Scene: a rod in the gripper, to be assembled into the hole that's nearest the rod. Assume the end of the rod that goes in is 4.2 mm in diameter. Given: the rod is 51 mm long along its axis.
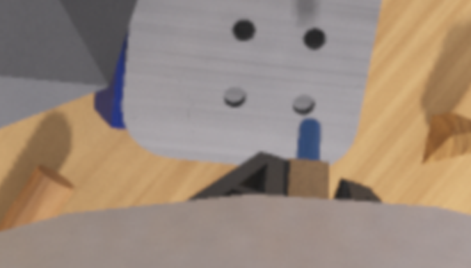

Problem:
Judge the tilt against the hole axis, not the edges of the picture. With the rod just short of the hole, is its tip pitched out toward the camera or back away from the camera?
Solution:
Back away from the camera
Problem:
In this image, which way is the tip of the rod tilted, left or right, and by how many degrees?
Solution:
Right, 5 degrees
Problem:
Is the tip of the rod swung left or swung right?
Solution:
It's swung right.
